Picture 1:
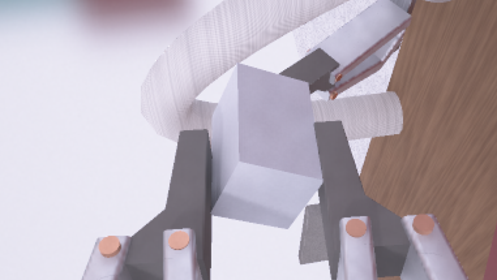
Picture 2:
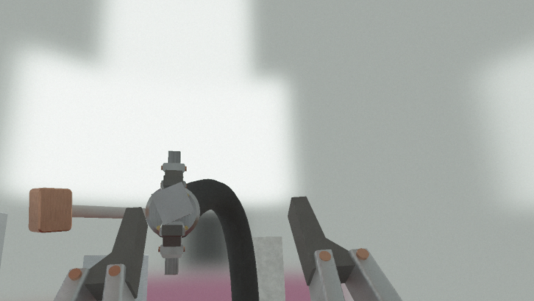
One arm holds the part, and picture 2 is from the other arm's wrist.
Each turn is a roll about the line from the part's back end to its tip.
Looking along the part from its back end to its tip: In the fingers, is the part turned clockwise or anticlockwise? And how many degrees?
24.4° clockwise
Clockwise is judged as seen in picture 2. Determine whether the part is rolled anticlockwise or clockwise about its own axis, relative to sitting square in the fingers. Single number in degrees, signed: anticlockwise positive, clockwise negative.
24.4
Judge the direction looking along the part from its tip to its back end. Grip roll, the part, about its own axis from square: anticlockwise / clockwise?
Anticlockwise
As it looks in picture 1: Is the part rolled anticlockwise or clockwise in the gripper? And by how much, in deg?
24.4° clockwise
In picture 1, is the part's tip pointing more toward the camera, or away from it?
Away
